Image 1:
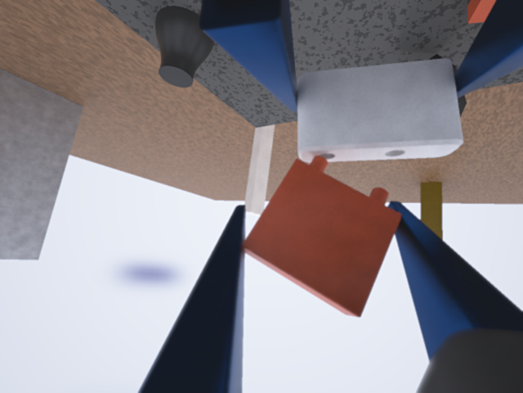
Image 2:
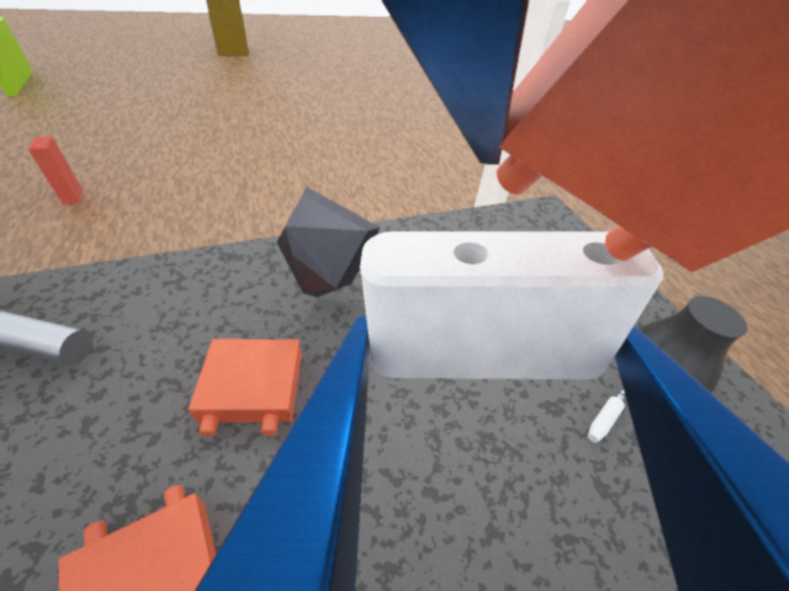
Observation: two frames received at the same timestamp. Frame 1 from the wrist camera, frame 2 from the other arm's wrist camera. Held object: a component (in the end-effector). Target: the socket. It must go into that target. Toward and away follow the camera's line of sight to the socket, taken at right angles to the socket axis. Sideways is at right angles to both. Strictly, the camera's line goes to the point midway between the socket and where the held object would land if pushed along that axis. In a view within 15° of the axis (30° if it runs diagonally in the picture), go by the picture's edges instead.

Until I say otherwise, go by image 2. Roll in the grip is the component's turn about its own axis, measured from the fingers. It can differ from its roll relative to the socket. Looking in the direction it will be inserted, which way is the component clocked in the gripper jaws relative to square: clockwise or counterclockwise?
Clockwise
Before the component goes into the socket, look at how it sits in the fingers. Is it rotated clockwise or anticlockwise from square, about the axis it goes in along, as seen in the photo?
It's rotated clockwise from square.
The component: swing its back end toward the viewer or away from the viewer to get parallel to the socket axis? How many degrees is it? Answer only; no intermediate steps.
Away, 4 deg
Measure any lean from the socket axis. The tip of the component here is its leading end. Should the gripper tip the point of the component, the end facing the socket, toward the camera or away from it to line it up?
Toward the camera
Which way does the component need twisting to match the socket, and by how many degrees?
Counterclockwise, 10°
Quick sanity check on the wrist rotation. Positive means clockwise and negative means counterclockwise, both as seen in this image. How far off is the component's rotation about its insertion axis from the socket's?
10°
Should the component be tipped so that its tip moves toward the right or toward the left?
Its tip should move toward the right.
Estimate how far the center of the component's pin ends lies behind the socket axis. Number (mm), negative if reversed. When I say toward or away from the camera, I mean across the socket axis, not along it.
2.4
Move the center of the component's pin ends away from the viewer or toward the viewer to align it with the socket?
Toward
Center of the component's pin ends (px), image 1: (350, 175)
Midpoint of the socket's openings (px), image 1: (359, 154)
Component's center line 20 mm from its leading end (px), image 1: (329, 216)
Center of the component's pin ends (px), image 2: (564, 216)
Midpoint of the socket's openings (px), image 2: (536, 252)
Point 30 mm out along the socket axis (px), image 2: (582, 94)
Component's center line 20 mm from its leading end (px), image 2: (667, 139)
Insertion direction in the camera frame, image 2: [0.01, 0.70, 0.71]
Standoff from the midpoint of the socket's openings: 8.0 mm
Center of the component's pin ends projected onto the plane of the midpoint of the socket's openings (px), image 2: (553, 249)
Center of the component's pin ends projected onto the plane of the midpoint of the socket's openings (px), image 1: (349, 156)
